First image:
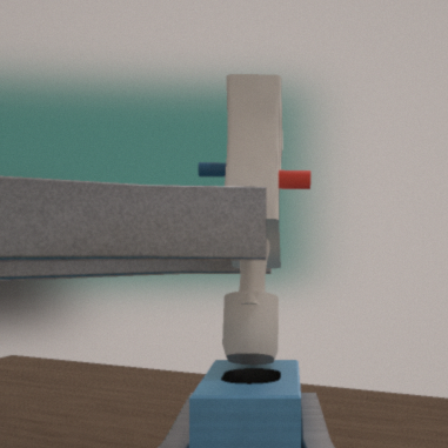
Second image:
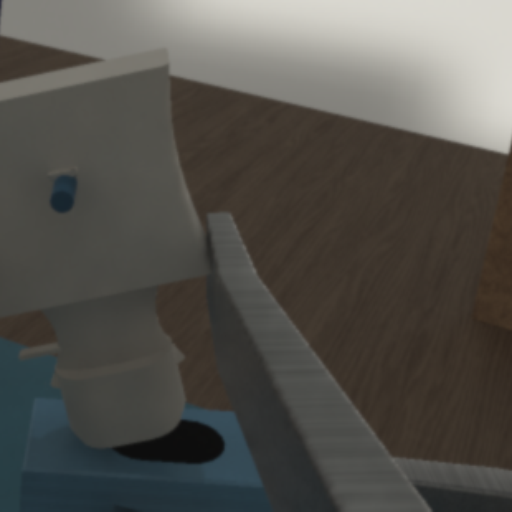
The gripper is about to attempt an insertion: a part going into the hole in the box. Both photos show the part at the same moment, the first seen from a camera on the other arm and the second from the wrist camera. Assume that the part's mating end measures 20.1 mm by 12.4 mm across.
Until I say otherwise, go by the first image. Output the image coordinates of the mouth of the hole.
(251, 375)

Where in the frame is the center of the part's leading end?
(250, 359)

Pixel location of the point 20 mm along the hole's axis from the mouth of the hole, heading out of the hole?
(251, 284)

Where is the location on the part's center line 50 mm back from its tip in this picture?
(255, 158)

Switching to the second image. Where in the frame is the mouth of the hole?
(165, 439)

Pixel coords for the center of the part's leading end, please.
(131, 425)

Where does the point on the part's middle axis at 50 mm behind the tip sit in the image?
(63, 151)

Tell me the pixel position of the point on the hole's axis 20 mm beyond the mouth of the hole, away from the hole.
(176, 334)

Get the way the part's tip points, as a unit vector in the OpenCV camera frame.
[0.21, 0.95, 0.23]

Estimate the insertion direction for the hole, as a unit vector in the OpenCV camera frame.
[-0.09, 0.97, 0.24]

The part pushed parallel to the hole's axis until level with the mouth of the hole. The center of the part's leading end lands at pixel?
(129, 439)

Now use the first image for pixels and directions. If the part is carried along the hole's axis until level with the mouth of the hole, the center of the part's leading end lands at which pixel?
(250, 371)

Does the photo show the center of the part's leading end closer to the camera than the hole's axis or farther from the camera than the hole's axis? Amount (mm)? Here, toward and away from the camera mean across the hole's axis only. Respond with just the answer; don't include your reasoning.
Farther, 6.2 mm

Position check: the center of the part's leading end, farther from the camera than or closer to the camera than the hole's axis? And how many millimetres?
Farther, 6.2 mm

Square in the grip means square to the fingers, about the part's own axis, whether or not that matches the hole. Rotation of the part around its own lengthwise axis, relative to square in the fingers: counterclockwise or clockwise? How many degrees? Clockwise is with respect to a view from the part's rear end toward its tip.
0 degrees

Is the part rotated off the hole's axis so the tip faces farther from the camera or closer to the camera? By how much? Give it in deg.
Closer, 17 degrees

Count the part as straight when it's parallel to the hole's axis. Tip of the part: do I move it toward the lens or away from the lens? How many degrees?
Away from the lens, 17°

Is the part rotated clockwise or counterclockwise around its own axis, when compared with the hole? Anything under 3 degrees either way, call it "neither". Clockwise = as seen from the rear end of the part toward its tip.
neither

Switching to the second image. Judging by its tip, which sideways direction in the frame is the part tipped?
Right
